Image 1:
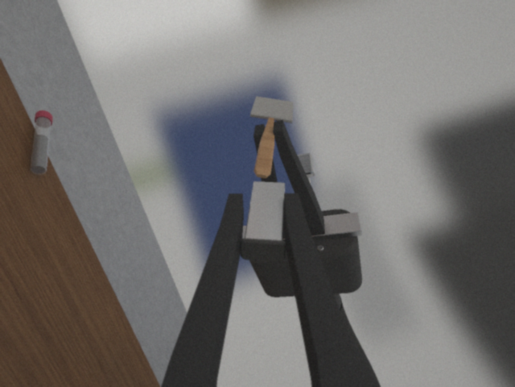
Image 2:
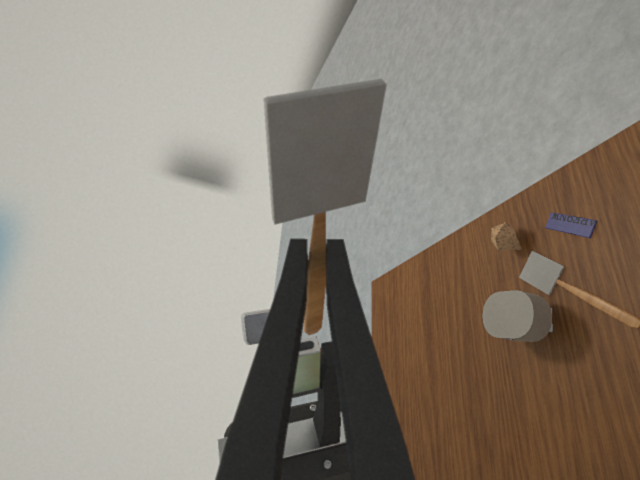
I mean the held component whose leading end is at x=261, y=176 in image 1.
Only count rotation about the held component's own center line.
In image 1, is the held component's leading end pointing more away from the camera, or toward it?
toward

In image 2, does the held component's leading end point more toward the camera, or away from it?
away

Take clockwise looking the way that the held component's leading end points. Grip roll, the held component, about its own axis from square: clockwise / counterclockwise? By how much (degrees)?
22° counterclockwise

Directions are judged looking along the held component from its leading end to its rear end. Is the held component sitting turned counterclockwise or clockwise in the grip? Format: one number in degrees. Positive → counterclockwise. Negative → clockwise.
-22
